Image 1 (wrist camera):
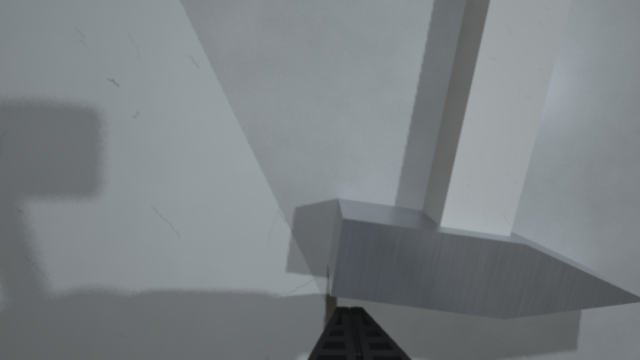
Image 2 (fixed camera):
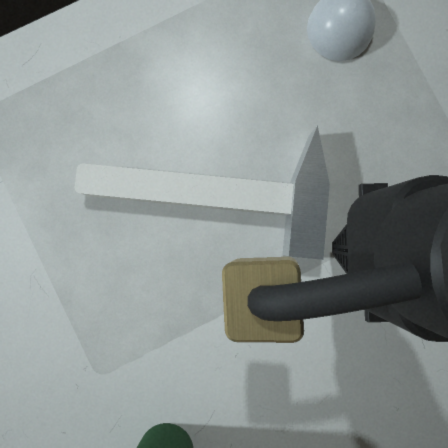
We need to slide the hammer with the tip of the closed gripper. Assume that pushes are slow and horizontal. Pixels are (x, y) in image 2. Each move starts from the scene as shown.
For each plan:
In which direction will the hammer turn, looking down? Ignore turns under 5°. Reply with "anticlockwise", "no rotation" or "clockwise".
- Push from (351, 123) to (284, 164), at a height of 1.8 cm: anticlockwise
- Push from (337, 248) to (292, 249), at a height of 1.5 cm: clockwise
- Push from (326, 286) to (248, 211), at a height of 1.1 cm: clockwise
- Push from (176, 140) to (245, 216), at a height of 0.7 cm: anticlockwise
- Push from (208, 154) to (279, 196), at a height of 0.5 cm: anticlockwise
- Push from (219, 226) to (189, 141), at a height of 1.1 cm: clockwise
